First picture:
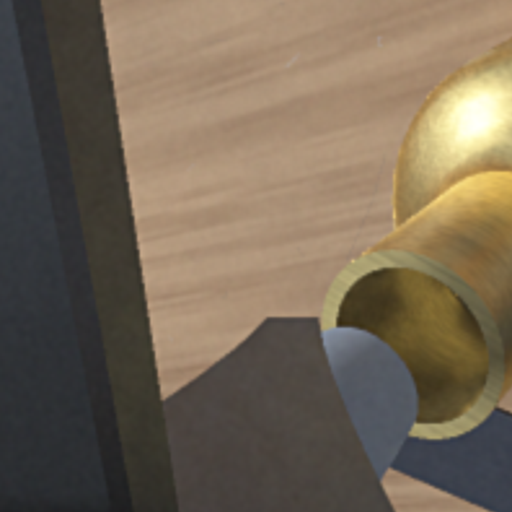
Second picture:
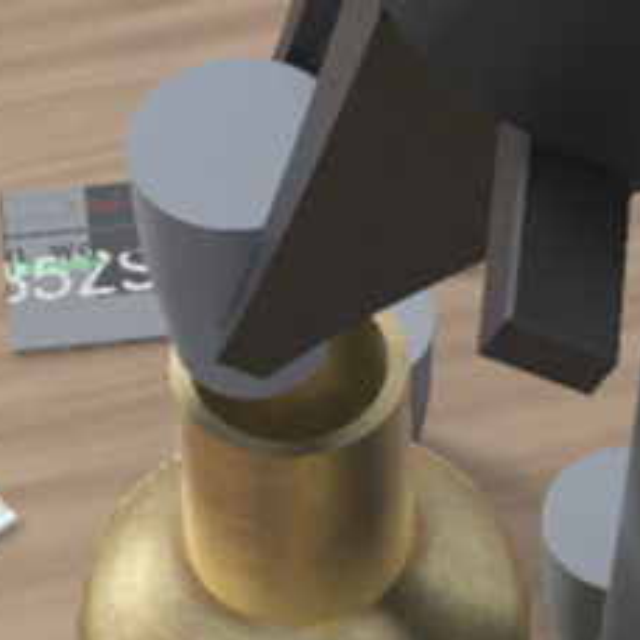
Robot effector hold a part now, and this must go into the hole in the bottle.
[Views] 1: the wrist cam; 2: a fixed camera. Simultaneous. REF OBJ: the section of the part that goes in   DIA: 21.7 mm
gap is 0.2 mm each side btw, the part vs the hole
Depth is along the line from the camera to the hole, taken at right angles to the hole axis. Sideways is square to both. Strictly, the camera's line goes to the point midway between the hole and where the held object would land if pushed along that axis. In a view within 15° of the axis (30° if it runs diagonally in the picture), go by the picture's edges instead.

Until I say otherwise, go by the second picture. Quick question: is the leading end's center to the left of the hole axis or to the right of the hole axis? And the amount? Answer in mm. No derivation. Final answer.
4 mm left

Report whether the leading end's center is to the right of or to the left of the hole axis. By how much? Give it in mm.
4 mm left

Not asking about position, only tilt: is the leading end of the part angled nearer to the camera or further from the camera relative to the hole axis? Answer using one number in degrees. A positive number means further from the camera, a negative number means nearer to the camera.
0

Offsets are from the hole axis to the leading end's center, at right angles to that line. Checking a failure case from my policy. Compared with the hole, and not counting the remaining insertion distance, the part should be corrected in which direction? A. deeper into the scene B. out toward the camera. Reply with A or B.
A

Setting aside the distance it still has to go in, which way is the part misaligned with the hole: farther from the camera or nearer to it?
Nearer
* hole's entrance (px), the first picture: (410, 348)
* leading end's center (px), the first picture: (357, 389)
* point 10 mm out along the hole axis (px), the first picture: (373, 383)
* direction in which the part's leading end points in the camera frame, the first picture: [0.44, -0.50, 0.74]
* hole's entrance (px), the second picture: (289, 361)
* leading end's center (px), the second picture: (251, 335)
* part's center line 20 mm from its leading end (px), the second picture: (242, 214)
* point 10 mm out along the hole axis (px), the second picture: (286, 304)
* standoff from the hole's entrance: 8 mm
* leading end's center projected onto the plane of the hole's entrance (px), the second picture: (254, 380)
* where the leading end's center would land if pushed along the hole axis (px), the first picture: (386, 362)
